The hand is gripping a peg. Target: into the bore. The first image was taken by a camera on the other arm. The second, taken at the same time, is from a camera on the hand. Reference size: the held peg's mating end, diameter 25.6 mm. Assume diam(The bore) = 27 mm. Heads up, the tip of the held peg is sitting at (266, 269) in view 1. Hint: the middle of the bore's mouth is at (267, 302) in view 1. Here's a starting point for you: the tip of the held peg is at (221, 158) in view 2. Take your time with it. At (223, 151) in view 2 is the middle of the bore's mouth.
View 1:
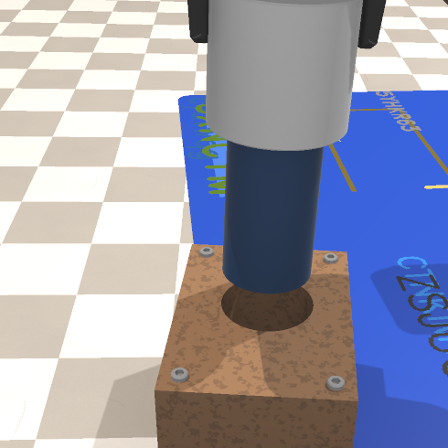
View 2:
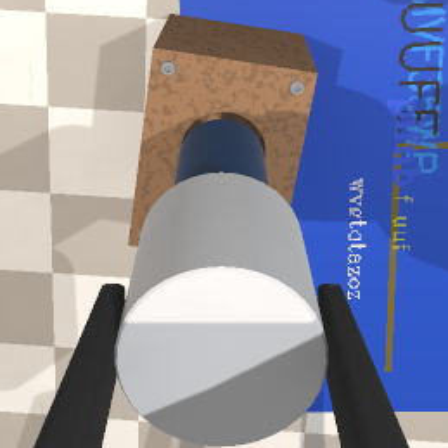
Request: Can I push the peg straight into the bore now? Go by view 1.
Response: Not yet. Move the peg 0.1 cm right and 0.3 cm closer to the camera. Then slide it straight in.
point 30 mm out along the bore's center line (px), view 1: (270, 213)
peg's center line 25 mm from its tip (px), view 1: (272, 191)
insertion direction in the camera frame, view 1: [-0.03, 0.86, 0.51]
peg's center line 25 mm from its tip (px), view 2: (221, 201)
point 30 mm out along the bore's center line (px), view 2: (219, 201)
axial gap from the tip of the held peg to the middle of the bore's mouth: 1.0 cm
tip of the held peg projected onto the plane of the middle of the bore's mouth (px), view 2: (222, 144)
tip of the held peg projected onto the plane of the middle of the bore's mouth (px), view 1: (265, 297)
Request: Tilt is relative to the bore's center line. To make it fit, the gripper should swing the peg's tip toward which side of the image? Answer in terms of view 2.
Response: Right
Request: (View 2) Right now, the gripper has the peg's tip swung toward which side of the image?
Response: Left
